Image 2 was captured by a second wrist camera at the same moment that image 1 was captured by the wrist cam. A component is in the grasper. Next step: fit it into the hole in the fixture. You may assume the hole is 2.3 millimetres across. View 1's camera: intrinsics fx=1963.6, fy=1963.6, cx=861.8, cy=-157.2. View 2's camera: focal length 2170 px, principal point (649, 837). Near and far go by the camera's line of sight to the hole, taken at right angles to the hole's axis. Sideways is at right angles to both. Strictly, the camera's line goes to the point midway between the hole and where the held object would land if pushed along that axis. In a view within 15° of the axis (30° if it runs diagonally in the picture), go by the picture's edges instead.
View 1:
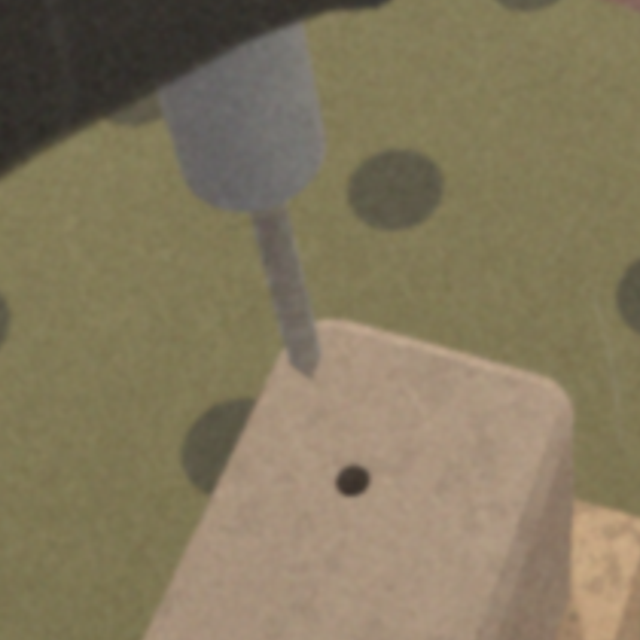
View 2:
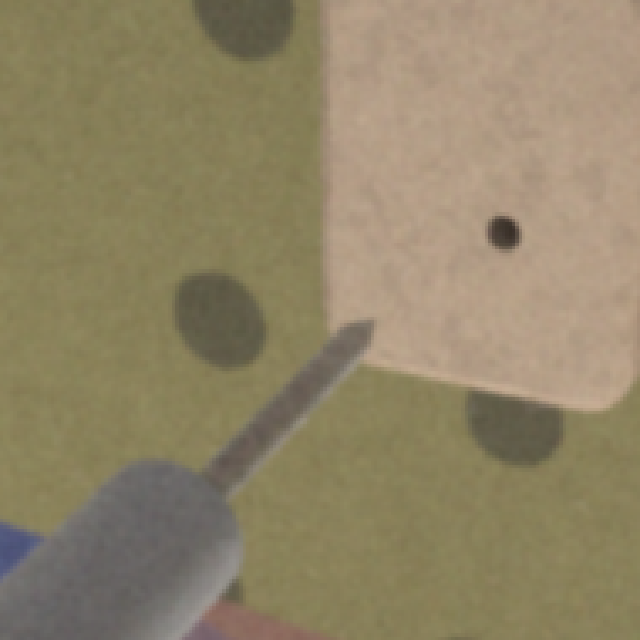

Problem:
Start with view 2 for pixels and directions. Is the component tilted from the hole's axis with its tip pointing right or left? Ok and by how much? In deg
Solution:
left, 1°
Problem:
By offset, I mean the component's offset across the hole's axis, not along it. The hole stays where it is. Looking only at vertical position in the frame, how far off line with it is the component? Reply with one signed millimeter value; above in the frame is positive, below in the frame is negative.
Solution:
+2 mm
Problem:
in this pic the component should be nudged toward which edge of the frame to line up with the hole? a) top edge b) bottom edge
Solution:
b
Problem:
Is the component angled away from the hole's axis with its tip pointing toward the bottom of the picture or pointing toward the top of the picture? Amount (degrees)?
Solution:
up, 1°
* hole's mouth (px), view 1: (352, 481)
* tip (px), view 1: (310, 377)
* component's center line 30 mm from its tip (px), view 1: (236, 83)
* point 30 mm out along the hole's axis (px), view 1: (309, 261)
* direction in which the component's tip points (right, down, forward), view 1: [-0.09, 0.66, 0.74]
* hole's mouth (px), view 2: (503, 233)
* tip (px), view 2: (373, 320)
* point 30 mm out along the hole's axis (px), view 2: (294, 435)
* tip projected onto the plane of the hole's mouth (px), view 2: (504, 197)
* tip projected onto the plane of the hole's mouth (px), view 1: (339, 512)
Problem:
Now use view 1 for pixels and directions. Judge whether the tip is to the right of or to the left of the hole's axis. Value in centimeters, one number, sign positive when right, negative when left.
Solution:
-0.1
